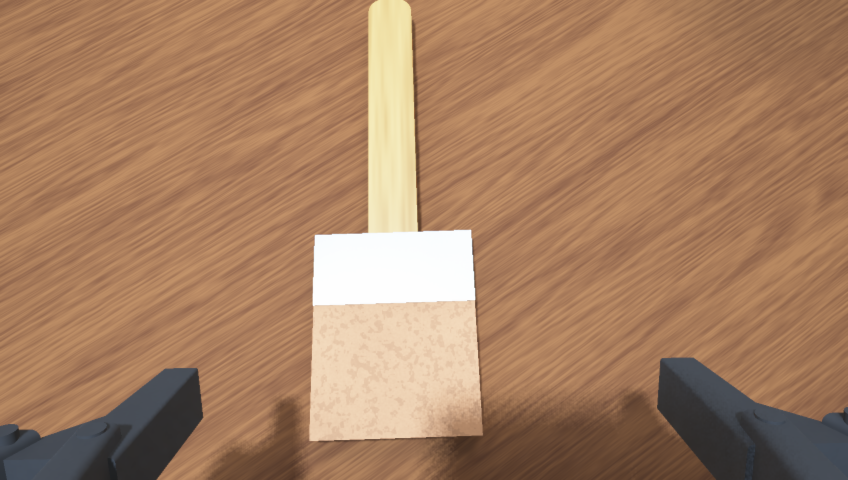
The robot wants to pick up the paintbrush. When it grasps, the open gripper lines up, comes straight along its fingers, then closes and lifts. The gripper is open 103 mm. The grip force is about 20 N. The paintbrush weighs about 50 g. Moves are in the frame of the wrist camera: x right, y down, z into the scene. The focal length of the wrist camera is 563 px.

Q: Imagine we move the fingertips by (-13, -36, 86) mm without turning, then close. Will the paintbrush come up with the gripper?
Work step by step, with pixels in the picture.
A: Open fingertips: (255, 236) and (528, 230)
Their height above the table: 7 mm
Way in: clear.
The fingers overlap it by 10 mm from their tips.
Width at the pads: 56 mm
Once gripped, the pads press on it head-on.
Weight: about 50 g
Center of mass: (394, 248)
The pads can hold that.
Answer: Yes
